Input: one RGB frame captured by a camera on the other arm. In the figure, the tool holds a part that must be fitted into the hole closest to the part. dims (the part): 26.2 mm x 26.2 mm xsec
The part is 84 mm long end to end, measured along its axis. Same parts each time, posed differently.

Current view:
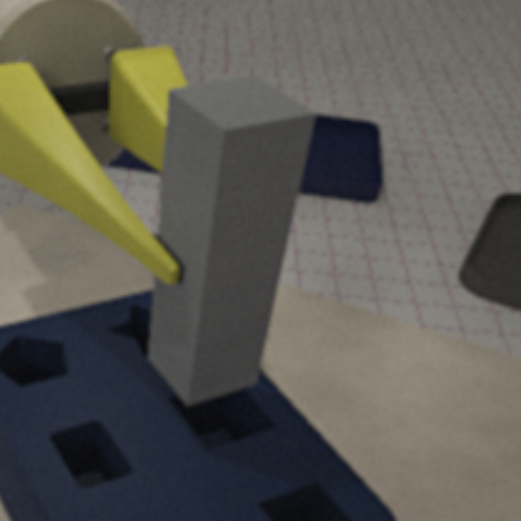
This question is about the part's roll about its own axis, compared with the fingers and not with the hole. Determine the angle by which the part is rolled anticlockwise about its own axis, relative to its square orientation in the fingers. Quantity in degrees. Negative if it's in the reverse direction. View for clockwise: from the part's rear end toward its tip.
1.4
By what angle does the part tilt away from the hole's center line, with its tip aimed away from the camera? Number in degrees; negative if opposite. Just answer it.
-0.5
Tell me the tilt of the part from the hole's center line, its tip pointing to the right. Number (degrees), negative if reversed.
0.7
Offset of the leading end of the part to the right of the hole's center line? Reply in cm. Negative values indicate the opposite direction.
-0.9
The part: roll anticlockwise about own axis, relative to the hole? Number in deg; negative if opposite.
0.9
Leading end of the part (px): (201,370)
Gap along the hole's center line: 1.8 cm

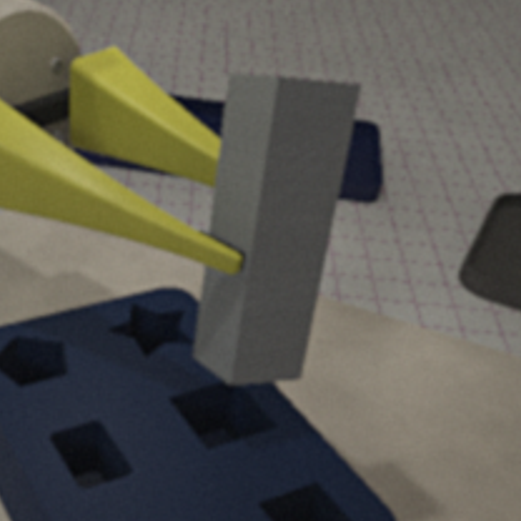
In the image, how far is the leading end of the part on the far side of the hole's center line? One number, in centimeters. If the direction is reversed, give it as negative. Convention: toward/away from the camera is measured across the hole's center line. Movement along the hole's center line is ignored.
0.3
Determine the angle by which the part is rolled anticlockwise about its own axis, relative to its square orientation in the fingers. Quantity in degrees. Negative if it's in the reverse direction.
-24.2
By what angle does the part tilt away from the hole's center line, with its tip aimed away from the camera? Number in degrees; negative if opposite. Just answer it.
-19.2
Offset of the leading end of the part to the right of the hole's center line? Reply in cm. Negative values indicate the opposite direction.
0.5
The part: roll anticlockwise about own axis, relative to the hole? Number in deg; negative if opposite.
-5.5
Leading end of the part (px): (245,368)
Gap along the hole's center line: 1.8 cm

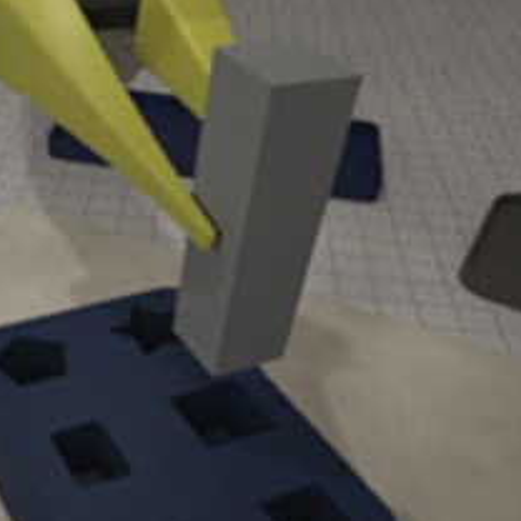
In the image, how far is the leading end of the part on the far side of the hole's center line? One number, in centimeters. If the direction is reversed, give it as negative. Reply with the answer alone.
0.4
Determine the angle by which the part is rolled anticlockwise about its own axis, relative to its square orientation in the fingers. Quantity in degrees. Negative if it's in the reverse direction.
-0.1
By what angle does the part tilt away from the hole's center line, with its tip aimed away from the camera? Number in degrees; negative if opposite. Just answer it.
-1.1
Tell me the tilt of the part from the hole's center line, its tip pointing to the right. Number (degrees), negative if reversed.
-1.1
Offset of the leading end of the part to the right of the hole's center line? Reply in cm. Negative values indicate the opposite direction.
-0.2
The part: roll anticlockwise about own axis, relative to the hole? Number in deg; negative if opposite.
0.0
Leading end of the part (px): (227,344)
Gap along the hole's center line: 2.6 cm

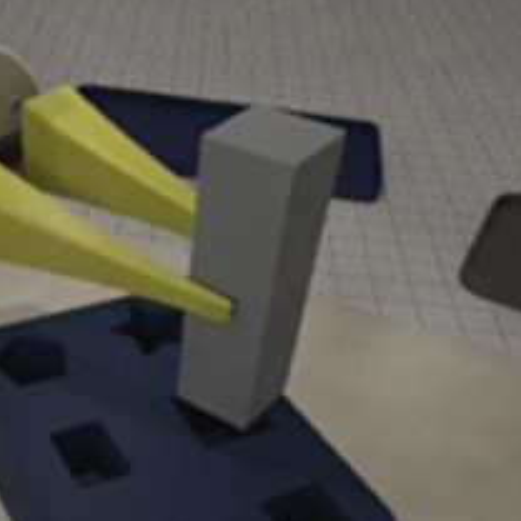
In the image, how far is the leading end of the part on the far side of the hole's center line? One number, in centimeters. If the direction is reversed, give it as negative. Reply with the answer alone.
-0.3
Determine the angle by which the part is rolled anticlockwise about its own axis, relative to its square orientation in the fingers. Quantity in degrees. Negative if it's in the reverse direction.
1.2
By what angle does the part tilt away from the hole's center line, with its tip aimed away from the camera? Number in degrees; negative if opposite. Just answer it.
-0.2
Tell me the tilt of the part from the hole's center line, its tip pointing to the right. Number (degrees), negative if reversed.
1.7
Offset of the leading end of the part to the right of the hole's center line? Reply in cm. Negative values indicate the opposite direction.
0.2
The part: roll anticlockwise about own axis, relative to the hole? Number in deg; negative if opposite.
25.6
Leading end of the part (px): (231,392)
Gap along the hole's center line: 1.2 cm

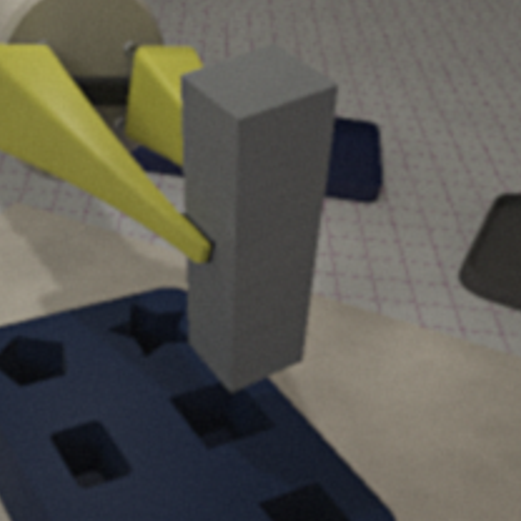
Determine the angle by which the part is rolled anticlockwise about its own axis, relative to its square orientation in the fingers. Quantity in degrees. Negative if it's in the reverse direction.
0.1
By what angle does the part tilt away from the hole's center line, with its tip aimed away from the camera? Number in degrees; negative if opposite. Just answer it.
6.1
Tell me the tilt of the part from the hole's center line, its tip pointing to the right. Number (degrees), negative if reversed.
7.0
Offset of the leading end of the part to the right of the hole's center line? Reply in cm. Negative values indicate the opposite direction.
0.4
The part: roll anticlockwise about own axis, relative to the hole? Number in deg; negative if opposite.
0.0
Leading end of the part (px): (244,352)
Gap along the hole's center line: 2.7 cm

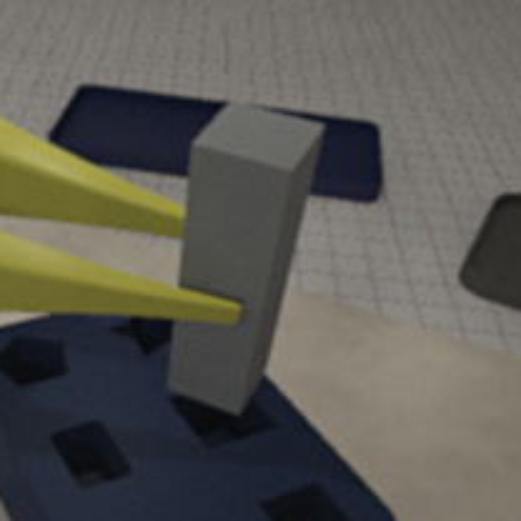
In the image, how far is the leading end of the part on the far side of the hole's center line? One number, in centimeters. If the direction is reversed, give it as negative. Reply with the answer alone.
0.5
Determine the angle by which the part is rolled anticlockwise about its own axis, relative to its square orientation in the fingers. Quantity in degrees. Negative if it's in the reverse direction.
-12.5
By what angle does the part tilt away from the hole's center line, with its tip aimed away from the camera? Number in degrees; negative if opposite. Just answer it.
3.7
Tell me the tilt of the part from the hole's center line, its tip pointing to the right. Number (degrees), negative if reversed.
0.4
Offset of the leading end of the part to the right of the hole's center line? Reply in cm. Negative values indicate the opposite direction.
-0.4
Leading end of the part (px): (218,377)
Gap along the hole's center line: 1.0 cm

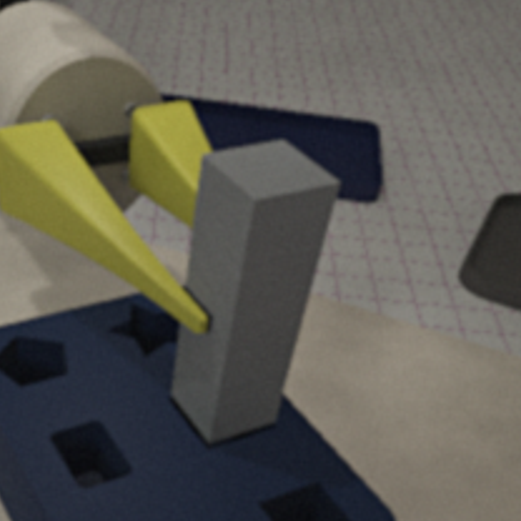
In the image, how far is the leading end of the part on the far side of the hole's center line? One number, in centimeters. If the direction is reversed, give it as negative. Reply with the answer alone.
0.0
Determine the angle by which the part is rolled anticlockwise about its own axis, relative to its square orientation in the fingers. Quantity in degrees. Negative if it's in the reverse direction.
0.0
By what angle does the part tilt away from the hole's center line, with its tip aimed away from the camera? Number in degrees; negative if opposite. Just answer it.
0.0
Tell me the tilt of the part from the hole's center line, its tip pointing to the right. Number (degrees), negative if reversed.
0.0
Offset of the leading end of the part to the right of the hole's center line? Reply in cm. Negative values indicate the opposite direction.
0.0
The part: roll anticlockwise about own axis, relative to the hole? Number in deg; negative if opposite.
0.0
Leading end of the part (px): (222,408)
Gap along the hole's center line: 0.2 cm

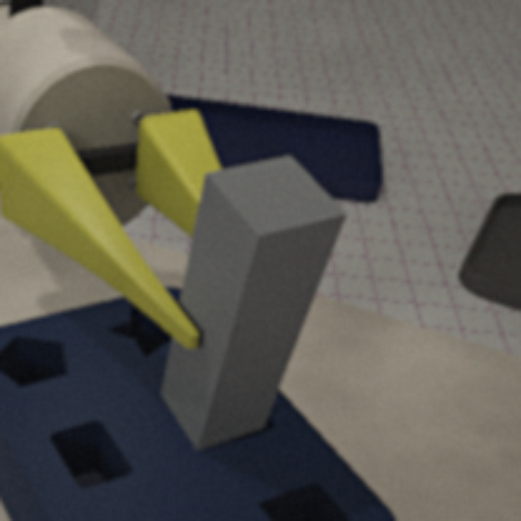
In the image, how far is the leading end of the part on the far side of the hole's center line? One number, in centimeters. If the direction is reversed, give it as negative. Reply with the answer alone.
-0.3
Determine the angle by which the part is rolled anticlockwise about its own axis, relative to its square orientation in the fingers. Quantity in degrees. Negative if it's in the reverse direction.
2.9
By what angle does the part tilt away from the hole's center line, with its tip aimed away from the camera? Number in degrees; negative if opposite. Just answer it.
6.5
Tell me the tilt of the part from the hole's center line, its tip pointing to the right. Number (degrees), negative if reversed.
-4.0
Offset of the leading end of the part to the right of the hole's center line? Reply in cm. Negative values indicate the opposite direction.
-0.3
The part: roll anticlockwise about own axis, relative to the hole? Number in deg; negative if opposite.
0.3
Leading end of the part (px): (211,411)
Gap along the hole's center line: 0.2 cm
